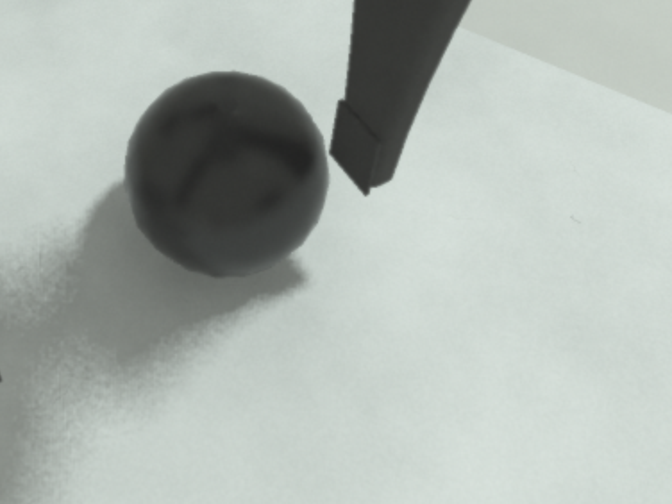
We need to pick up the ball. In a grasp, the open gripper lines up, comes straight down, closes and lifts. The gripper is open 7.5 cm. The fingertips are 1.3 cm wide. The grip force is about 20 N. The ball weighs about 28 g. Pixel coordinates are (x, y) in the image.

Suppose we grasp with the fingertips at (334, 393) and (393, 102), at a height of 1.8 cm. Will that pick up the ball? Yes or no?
No
